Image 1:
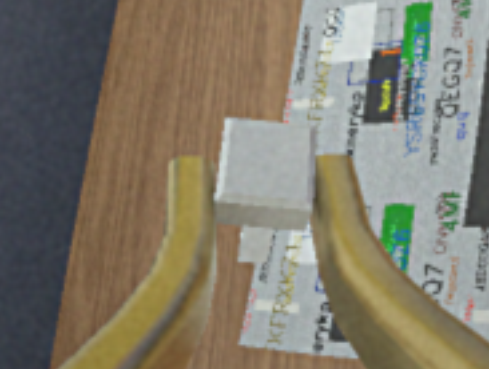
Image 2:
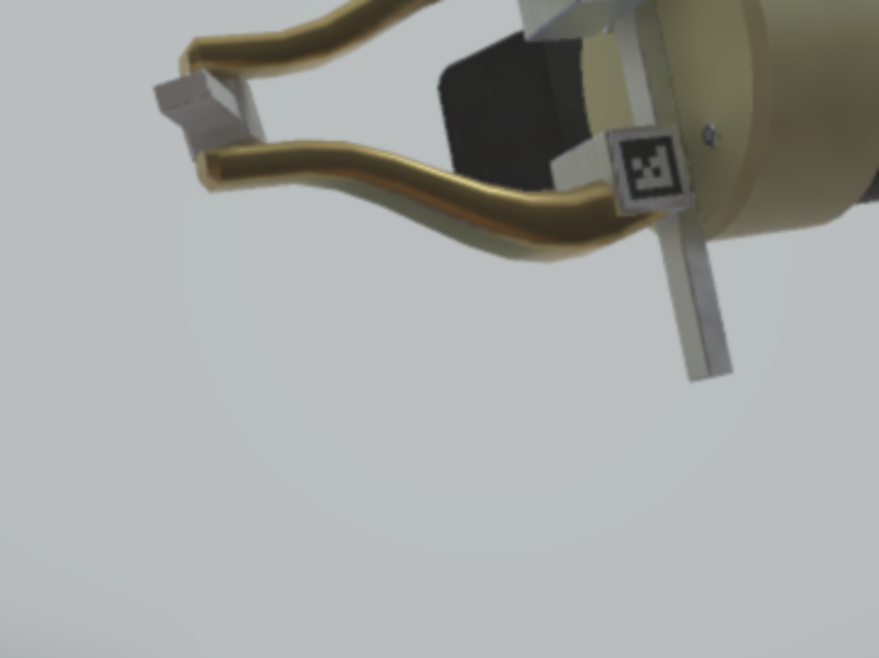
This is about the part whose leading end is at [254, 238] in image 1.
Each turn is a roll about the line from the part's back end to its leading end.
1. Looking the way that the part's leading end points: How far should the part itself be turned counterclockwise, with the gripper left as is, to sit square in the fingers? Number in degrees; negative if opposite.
+7

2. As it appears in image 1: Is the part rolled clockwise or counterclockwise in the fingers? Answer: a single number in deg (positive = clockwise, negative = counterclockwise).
+7

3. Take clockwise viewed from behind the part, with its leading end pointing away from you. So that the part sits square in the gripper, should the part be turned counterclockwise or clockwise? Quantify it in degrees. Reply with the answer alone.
7° counterclockwise
